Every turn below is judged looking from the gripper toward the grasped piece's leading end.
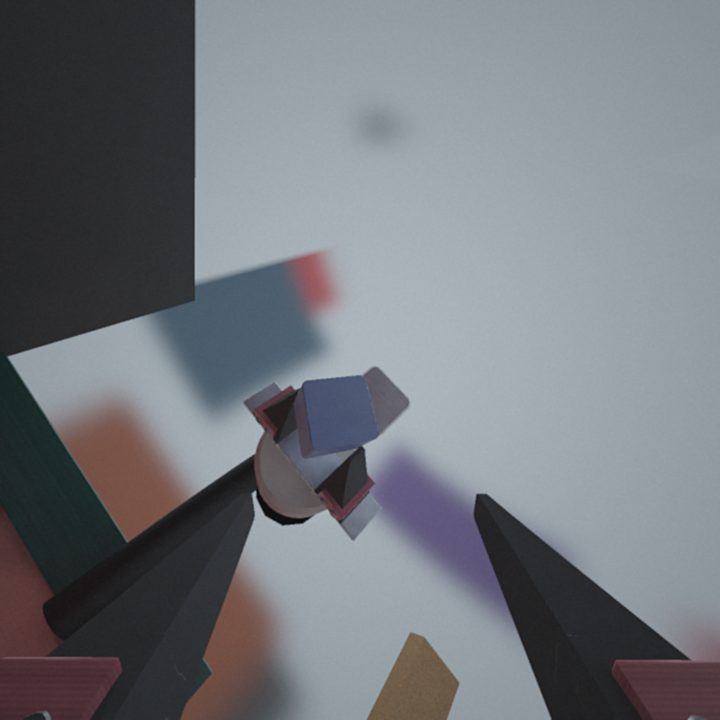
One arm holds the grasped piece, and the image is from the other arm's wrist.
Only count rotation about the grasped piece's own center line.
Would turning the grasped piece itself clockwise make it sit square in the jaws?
Yes
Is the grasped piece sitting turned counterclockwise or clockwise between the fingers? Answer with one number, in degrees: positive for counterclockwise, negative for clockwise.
29
